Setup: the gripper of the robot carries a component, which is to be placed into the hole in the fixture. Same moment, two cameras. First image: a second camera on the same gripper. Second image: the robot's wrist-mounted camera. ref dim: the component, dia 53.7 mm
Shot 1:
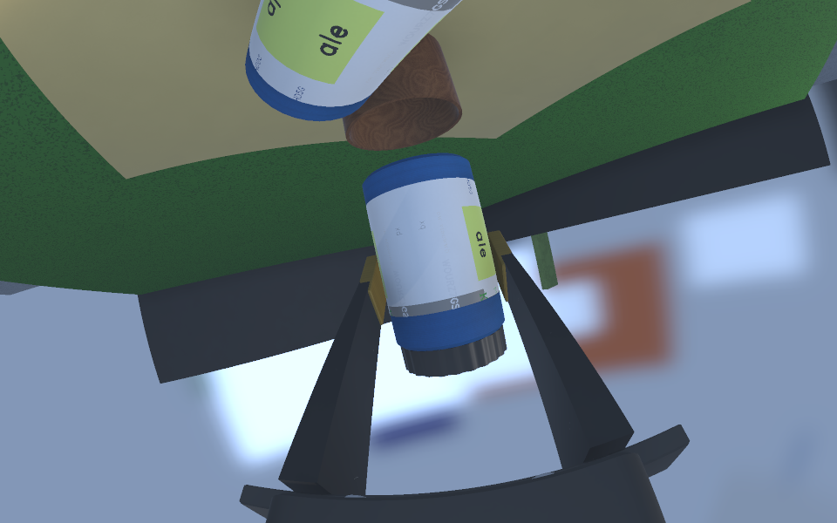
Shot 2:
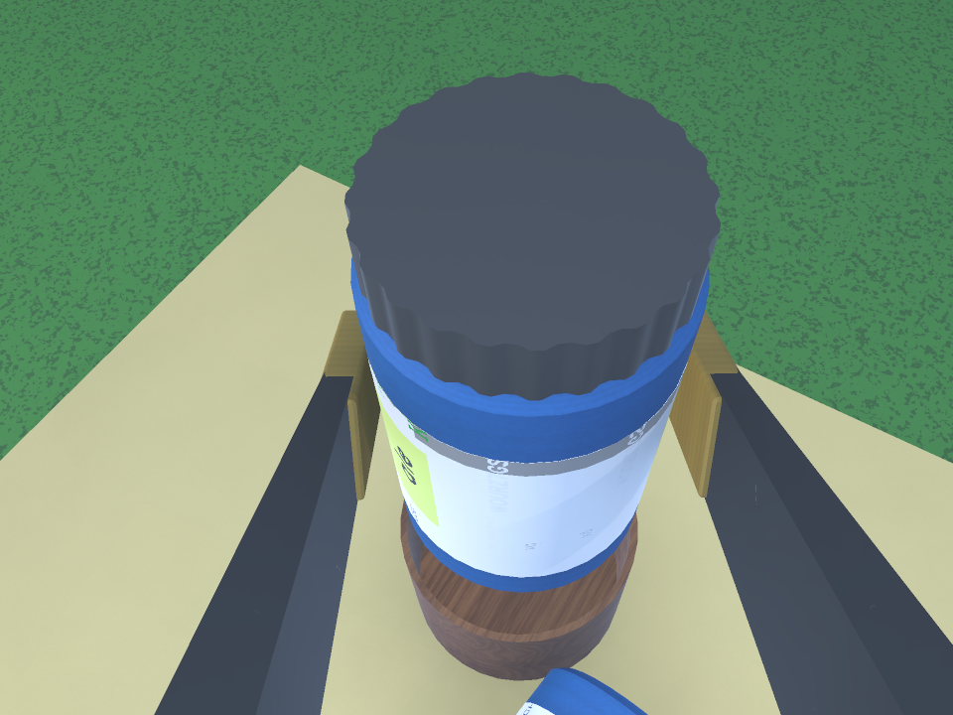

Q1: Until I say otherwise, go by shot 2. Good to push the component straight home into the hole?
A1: Yes. It's lined up and straight, so push it straight in.
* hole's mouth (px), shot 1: (404, 126)
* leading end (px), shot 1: (415, 172)
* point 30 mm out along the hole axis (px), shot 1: (417, 180)
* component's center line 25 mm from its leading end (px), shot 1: (426, 221)
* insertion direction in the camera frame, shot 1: [-0.23, -0.97, 0.00]
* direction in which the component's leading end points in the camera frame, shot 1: [-0.22, -0.98, 0.00]
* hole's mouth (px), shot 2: (518, 520)
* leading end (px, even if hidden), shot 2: (520, 479)
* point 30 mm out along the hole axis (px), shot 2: (518, 470)
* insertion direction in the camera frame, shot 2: [0.04, 0.54, 0.84]
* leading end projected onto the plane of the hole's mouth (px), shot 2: (519, 521)
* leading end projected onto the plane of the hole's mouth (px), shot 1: (404, 126)

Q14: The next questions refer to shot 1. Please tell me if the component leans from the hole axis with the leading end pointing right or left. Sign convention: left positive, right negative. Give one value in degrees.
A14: -1

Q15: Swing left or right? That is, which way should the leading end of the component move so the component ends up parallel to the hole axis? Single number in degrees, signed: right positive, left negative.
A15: -1

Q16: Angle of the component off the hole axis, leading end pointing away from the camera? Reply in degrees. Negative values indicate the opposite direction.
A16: 0
